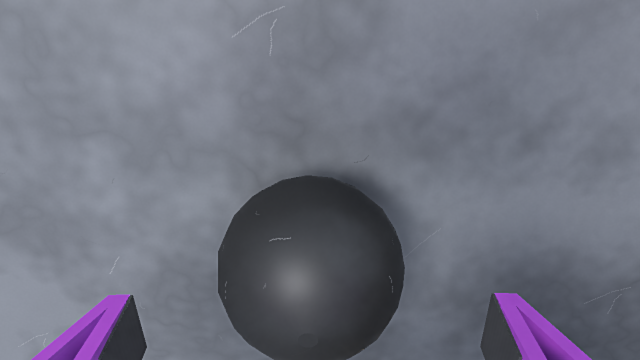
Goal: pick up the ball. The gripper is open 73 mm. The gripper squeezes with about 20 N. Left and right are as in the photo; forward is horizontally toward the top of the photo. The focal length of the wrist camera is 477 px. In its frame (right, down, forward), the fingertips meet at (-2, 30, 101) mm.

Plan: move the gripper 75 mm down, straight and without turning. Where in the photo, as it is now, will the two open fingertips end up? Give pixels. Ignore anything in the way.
(212, 161) and (422, 159)

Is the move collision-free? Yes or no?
No

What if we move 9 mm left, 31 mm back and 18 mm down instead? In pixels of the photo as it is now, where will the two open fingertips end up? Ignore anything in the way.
(149, 352) and (413, 351)

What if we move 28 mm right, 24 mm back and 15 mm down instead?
(283, 343) and (561, 343)

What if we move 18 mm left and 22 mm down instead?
(98, 257) and (387, 255)

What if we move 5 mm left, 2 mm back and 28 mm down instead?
(158, 247) and (433, 245)
